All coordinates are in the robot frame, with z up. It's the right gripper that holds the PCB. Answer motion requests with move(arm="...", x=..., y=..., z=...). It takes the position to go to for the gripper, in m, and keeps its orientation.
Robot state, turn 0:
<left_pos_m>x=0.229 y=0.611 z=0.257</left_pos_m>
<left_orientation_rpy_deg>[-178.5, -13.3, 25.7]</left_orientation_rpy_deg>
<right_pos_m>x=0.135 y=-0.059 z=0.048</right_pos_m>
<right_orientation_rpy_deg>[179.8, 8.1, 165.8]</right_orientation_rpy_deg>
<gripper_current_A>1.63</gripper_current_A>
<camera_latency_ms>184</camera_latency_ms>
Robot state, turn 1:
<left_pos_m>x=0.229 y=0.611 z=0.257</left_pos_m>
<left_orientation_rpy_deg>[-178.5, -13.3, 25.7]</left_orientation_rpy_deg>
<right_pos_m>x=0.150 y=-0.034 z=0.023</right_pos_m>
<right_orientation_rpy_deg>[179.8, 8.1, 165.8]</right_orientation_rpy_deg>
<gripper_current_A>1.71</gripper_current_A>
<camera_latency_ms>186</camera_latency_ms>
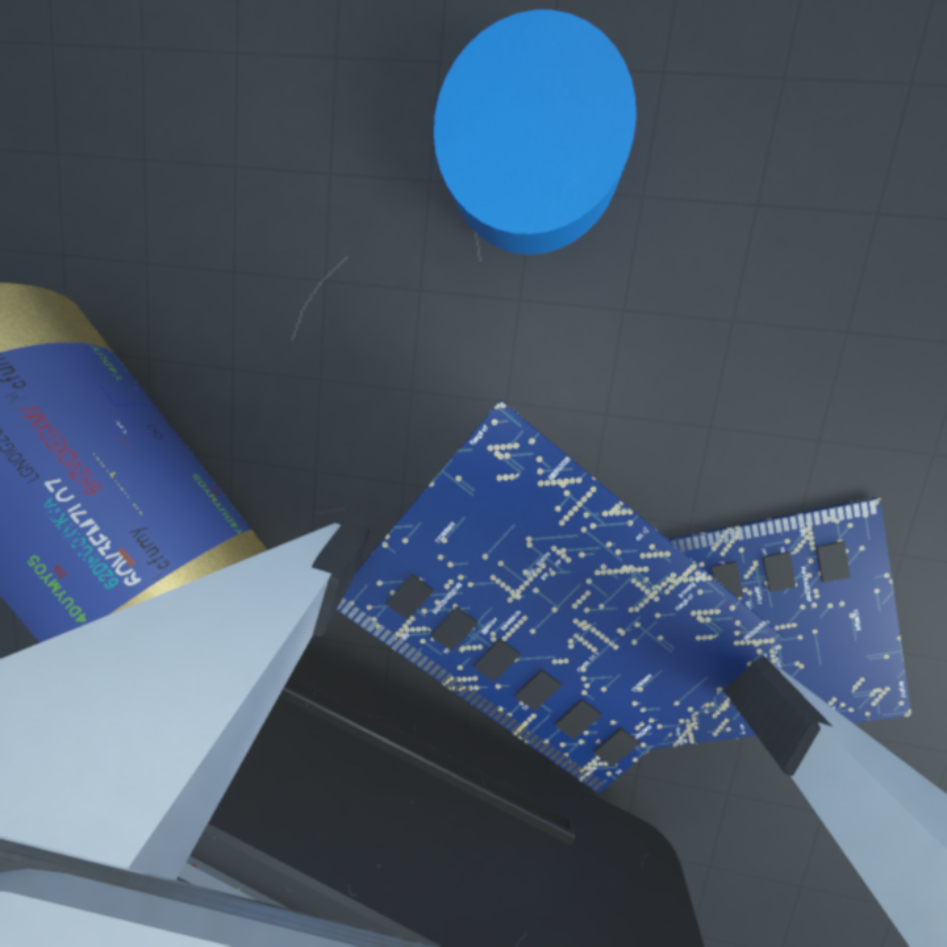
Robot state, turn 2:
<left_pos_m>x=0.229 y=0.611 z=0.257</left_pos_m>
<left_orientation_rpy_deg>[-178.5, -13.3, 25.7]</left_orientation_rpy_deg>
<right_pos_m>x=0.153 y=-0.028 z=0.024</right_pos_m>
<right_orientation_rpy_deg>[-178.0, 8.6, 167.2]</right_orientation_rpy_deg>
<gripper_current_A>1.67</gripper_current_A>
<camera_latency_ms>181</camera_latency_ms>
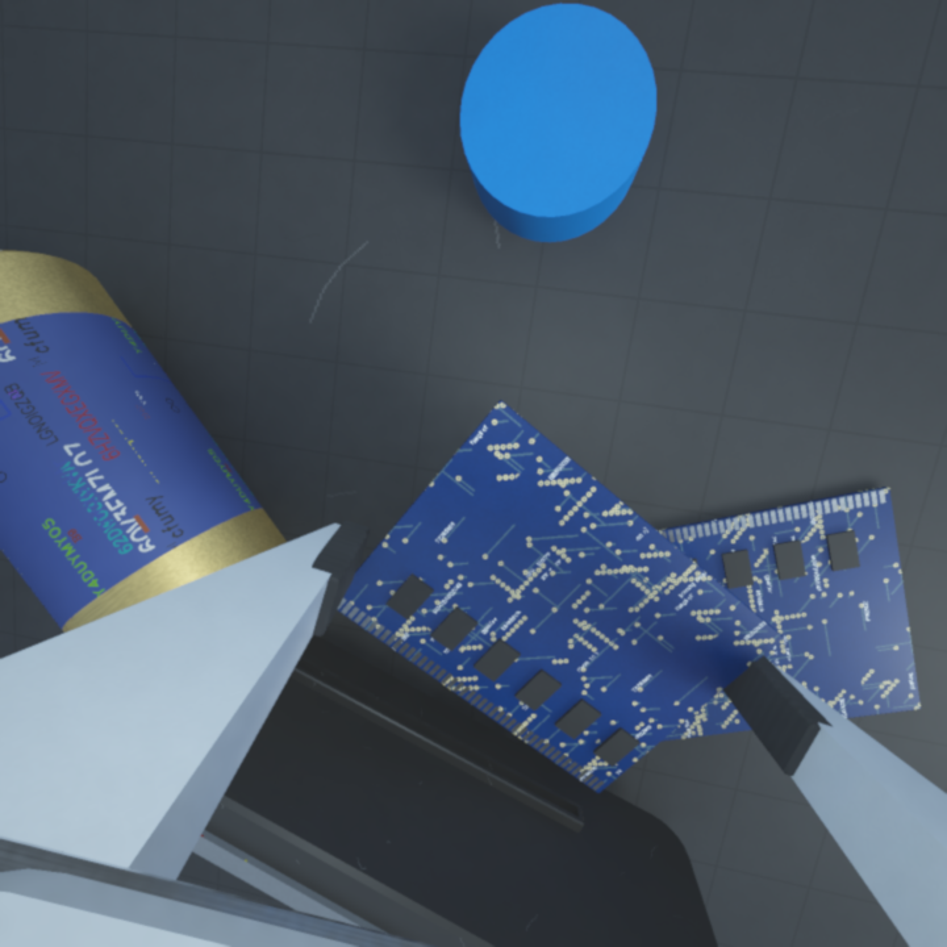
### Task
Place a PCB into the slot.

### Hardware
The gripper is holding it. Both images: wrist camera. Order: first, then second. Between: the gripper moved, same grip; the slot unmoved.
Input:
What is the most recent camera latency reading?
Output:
181 ms

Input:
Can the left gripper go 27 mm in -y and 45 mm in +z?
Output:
move(arm="left", x=0.229, y=0.584, z=0.302)
